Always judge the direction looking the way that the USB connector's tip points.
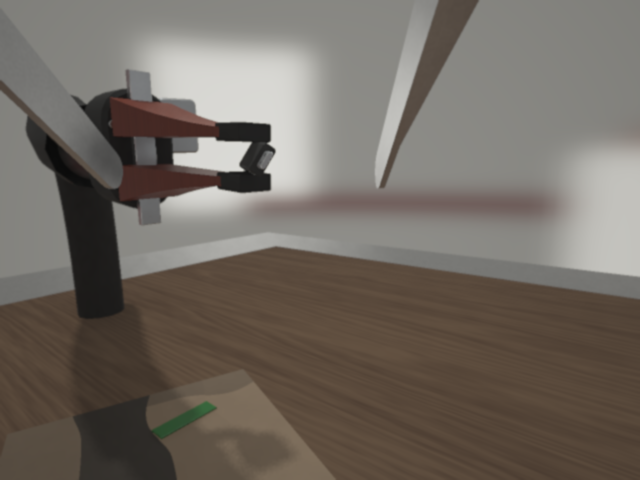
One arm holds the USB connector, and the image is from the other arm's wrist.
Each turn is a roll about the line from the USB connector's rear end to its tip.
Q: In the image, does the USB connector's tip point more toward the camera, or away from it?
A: Toward

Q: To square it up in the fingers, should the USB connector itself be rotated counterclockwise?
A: No
